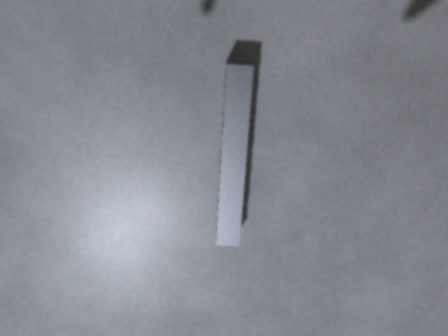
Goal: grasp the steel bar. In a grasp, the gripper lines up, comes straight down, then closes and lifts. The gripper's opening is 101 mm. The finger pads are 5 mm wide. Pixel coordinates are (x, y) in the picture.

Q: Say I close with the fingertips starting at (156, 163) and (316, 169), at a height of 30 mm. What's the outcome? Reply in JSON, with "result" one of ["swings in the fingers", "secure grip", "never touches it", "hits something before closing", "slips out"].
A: {"result": "never touches it"}
